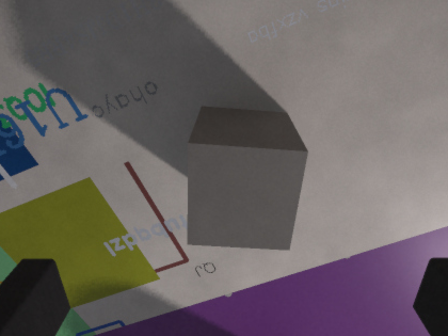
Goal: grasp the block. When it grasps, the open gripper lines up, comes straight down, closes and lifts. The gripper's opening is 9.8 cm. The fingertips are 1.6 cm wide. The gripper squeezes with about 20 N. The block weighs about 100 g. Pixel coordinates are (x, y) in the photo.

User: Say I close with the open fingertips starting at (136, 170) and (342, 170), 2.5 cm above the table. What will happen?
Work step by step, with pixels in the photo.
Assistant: Way in: clear.
The fingers overlap it by 3.0 cm from their tips.
Width at the pads: 4.4 cm
Once gripped, the pads press on it head-on.
Weight: about 100 g
Center of mass: (242, 172), 0.2 cm horizontally from the middle of where it's gripped
The pads can hold that.
Answer: It's held firmly, and lifts cleanly.
